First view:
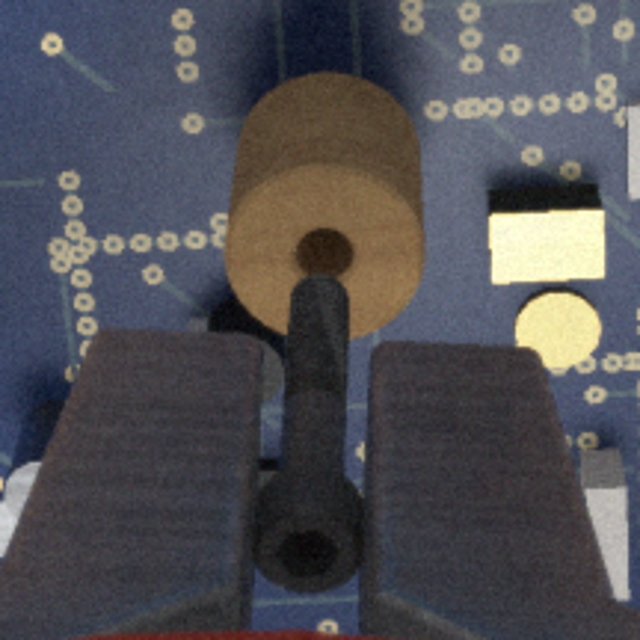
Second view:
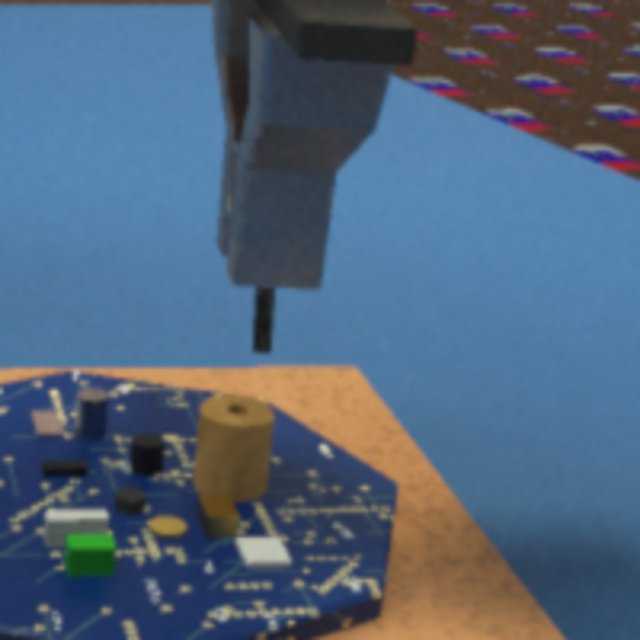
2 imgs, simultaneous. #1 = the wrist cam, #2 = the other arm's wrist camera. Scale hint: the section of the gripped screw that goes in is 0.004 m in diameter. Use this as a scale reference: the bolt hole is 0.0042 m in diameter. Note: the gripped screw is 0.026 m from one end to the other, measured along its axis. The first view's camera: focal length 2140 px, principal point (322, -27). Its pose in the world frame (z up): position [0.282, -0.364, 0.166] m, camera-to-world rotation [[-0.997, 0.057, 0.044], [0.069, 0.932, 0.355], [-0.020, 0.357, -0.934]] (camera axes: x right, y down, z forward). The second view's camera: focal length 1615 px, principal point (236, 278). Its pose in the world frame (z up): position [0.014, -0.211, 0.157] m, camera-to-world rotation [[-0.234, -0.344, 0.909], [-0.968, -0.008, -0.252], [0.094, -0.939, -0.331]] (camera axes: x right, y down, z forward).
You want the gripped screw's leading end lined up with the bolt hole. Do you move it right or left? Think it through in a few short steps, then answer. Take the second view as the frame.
Tip at (261, 350), bolt hole at (237, 408)
Gap along the axis ≈ 12.2 mm
Pushed straight in, it lands at (255, 408)
Its miss has a component of 18.1 px right
Scale that way ≈ 5.16 px/mm
Offset = 18.1 / 5.16 = 3.5 mm
Answer: left

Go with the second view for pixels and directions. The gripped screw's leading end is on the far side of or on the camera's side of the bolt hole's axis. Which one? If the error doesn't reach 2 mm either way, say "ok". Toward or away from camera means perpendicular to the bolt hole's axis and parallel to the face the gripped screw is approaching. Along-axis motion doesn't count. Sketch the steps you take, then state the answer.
The second view: tip at (261, 350), bolt hole at (237, 408)
The first view: tip at (319, 298), bolt hole at (324, 257)
Let g be the gap along the axis, d the offset away from the second view's camera, and s the offset to the right in the second view
s ≈ 3.5 mm
In the second view it looks 11.5 mm out along the axis: 0.91 g + 0.41 d = 11.5
In the first view it looks -0.2 mm across the axis (right is positive): -0.98 d + 0.18 s = -0.2
Solving: g = 12.3 mm, d = 0.8 mm
Answer: ok
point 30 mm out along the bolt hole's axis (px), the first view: (314, 503)
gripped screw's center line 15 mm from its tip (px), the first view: (313, 434)
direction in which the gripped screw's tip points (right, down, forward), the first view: [0.02, -0.40, 0.91]
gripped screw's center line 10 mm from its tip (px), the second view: (264, 301)
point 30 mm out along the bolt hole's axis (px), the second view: (252, 262)
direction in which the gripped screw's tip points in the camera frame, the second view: [-0.04, 0.94, 0.34]
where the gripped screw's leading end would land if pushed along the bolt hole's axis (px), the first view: (323, 212)

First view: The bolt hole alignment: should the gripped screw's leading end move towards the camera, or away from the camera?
away

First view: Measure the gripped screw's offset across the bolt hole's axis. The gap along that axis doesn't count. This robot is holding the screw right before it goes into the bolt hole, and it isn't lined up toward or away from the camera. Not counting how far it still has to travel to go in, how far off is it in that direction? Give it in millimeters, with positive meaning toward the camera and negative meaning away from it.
+3.6 mm
